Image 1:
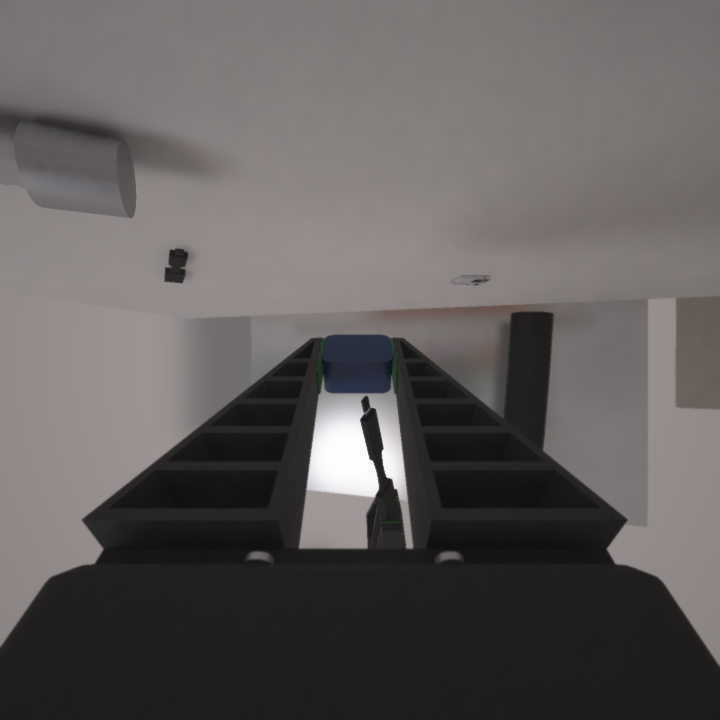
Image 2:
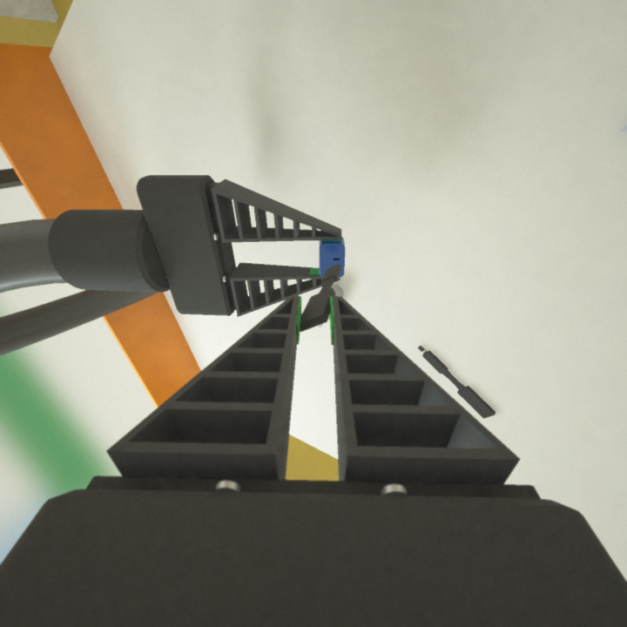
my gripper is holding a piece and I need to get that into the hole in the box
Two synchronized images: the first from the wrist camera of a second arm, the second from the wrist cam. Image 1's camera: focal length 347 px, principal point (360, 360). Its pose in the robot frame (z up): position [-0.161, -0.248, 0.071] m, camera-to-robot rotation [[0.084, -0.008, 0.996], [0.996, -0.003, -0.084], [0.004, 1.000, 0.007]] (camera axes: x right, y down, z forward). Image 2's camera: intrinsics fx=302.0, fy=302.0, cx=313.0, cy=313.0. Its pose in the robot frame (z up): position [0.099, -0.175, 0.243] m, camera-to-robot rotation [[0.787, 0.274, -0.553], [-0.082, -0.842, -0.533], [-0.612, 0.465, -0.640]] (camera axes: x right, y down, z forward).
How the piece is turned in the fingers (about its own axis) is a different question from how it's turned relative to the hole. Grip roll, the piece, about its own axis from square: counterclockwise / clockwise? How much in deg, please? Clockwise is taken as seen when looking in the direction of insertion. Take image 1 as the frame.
Can't tell exactly from this view: probably between 19.0° counterclockwise and 55.0° counterclockwise. A closer look or another angle would help.
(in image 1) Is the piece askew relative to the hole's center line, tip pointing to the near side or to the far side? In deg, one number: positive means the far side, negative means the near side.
8.1
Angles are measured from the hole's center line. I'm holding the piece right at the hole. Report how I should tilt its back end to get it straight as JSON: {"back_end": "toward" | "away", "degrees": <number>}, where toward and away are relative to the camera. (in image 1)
{"back_end": "away", "degrees": 8.1}
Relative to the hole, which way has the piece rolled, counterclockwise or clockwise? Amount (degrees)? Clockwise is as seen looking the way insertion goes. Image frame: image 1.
Hard to tell from this view: probably between 2.0° clockwise and 34.0° counterclockwise. A closer look or another angle would help.
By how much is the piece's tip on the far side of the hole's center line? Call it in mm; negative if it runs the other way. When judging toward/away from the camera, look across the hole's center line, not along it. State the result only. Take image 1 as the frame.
-1.0
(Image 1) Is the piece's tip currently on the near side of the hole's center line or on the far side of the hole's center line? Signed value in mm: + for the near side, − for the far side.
1.0
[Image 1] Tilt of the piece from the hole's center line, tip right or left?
Left
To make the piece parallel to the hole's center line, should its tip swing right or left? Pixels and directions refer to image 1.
Right
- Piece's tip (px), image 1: (364, 398)
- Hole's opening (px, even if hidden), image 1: (362, 375)
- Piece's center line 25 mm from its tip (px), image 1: (374, 442)
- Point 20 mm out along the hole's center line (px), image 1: (362, 409)
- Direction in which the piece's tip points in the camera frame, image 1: [-0.19, -0.87, -0.46]
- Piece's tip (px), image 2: (335, 265)
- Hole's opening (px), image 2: (336, 259)
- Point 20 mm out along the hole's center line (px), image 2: (337, 272)
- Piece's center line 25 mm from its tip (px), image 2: (330, 277)
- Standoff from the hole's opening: 12.2 mm
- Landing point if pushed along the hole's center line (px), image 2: (334, 258)
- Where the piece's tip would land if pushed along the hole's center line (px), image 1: (364, 376)
